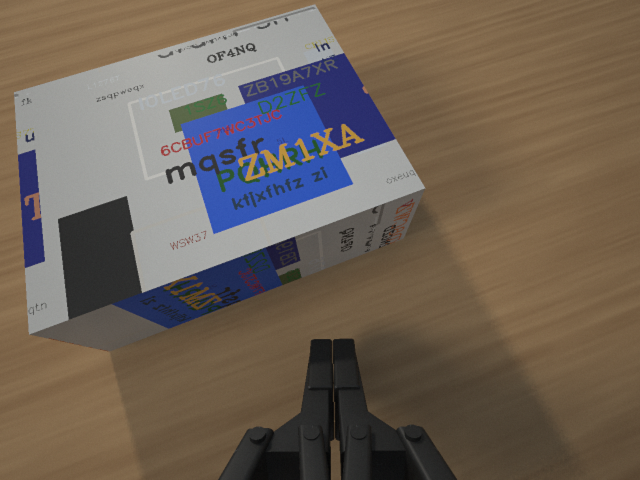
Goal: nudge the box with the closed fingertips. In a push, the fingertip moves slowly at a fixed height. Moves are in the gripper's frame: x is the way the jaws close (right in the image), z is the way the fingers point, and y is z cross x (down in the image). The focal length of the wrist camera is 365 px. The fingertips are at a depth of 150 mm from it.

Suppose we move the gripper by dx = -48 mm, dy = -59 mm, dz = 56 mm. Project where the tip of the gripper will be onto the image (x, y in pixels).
(233, 195)

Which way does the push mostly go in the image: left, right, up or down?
up

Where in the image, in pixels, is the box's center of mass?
(217, 168)

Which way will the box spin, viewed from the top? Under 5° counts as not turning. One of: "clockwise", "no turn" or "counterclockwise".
no turn

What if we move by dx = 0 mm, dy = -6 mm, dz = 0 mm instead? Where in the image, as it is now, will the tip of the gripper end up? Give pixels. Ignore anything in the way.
(332, 352)

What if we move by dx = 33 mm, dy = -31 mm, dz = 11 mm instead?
(410, 281)
